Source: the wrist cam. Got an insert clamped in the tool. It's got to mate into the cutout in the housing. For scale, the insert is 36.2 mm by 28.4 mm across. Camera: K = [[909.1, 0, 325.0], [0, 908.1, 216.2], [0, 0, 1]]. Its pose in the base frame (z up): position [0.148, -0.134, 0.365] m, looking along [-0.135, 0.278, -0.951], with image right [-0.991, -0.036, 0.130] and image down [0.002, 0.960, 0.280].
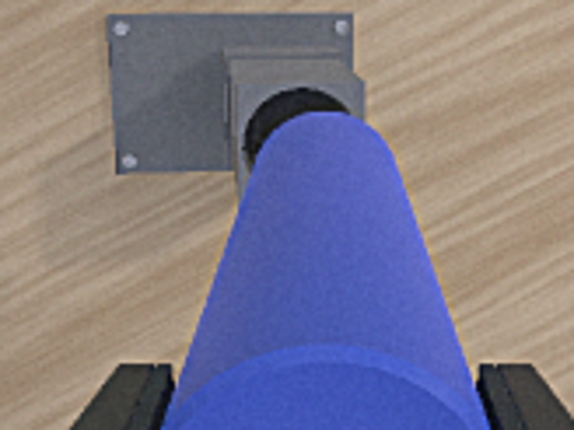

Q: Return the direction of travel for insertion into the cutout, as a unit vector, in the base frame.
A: [0.00, 0.00, -1.00]
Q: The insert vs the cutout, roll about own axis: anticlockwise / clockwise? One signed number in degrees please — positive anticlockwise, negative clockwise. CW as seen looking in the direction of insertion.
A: -26
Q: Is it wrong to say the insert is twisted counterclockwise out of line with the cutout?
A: Yes
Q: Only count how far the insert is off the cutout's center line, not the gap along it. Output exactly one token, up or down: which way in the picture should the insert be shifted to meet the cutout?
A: down
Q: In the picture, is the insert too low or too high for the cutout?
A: It's too high in the picture.
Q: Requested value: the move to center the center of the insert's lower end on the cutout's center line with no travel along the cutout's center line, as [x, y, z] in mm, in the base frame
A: [-0.2, 3.0, 0.0]
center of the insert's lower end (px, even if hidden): (325,182)
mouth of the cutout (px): (301,146)
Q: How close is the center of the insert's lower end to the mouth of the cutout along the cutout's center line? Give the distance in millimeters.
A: Can't tell exactly from nearly end-on: roughly 45 to 74 mm. A look from the side would settle it.
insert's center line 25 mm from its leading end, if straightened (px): (340,210)
